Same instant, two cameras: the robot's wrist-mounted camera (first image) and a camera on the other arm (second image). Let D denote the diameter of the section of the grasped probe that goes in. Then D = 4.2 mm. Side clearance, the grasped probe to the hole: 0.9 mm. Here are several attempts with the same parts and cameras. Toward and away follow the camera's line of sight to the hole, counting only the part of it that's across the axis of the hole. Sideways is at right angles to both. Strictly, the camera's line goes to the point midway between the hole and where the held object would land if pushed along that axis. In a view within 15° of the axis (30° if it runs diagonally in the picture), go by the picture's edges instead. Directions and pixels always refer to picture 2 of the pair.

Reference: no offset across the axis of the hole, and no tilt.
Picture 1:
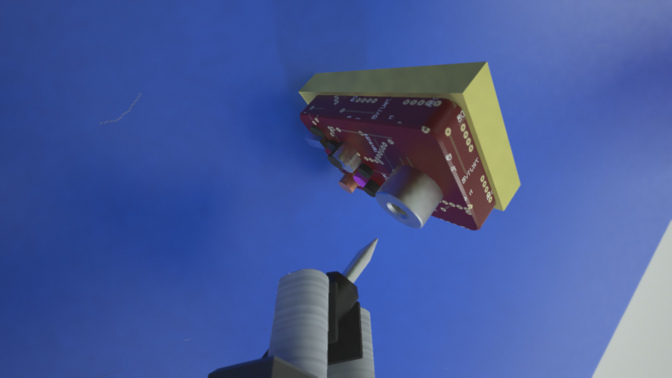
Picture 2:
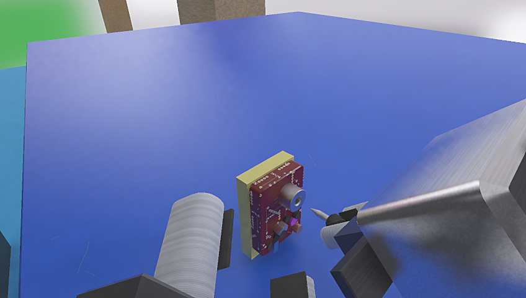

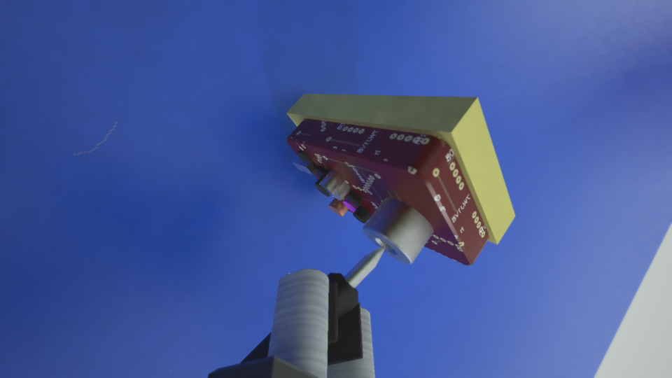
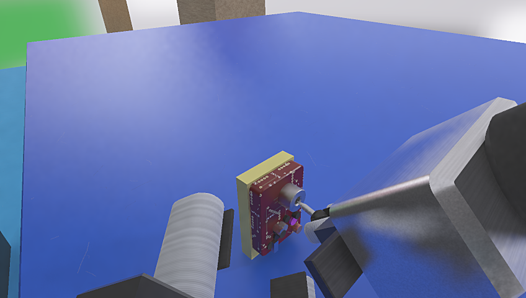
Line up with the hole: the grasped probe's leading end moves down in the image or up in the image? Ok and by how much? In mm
0 mm
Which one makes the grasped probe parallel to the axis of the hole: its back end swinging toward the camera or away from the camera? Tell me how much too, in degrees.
8.0° toward
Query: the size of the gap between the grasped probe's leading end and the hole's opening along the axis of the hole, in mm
0

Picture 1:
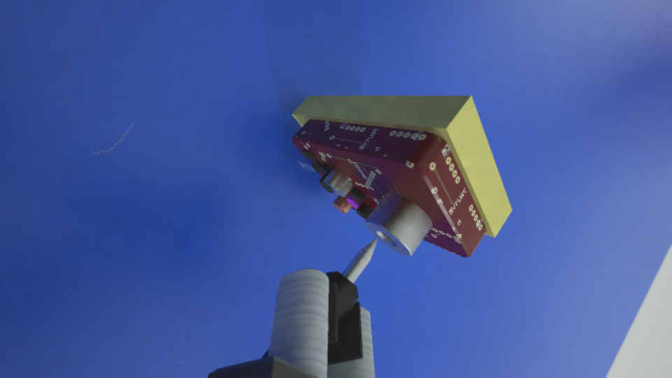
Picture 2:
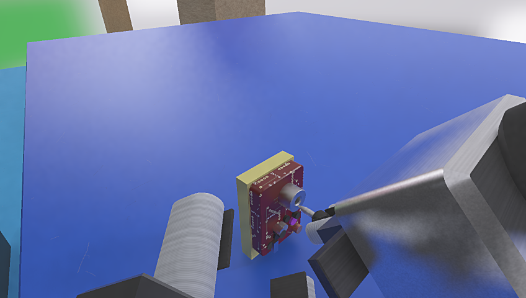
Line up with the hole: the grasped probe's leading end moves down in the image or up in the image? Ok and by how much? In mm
3 mm up
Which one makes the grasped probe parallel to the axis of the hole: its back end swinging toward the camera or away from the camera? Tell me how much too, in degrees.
0.0°
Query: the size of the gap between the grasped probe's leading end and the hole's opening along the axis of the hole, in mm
2
